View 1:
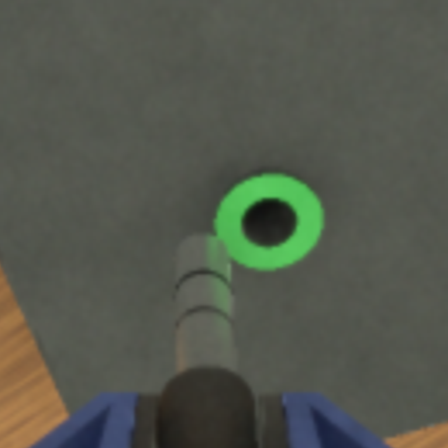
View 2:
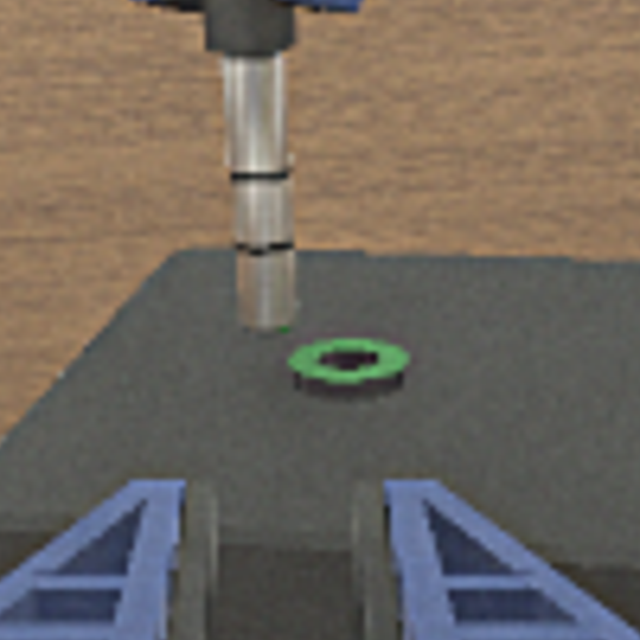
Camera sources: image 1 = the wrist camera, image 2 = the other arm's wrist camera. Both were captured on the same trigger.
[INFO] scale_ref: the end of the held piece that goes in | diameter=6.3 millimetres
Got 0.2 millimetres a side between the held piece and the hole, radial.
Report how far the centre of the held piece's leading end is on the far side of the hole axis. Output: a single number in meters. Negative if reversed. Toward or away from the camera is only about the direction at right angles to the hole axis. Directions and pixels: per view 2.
+0.0021
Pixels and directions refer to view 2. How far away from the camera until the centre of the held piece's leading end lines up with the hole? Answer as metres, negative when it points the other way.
-0.0021
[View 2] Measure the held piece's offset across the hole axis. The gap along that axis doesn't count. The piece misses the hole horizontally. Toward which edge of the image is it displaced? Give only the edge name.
left
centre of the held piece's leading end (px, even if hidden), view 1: (202, 253)
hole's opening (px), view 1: (269, 222)
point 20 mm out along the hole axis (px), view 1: (288, 317)
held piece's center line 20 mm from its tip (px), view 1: (205, 349)
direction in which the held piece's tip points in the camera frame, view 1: [-0.02, -0.55, 0.84]
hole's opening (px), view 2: (348, 359)
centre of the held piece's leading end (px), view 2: (271, 329)
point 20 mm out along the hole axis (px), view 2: (343, 176)
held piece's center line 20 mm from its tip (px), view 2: (258, 143)
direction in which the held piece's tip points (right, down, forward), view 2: [0.07, 0.95, 0.31]
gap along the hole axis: 0.0029 m
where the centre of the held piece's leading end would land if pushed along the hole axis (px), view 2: (272, 355)
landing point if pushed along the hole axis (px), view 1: (200, 240)
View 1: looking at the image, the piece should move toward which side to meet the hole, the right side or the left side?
the right side
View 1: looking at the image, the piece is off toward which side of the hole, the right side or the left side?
the left side
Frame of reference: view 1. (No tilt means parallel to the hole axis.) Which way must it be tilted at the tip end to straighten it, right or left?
left
